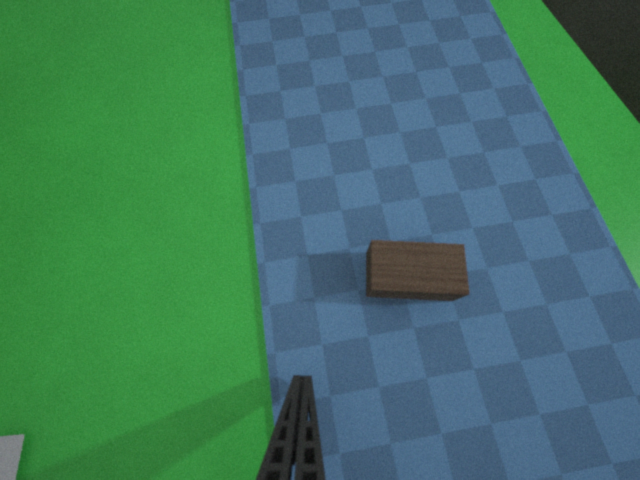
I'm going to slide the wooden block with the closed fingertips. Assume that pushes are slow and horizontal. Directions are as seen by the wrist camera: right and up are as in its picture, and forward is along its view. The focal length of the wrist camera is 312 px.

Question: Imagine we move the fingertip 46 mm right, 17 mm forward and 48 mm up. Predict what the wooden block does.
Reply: It slides, and turns clockwise by about 20° (seen from above).

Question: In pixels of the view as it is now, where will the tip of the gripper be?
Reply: (390, 279)
